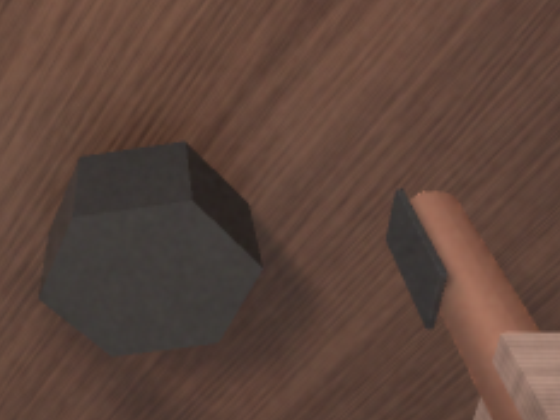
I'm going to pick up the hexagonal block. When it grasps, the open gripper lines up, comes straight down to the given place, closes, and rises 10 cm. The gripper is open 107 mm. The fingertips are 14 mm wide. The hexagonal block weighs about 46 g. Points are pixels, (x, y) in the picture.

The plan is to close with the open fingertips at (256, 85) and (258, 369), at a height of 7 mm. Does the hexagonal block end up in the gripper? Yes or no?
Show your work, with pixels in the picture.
Way in: clear.
The fingers overlap it by 16 mm from their tips.
They meet a corner or a slope.
That's too steep for friction to hold.
Answer: No
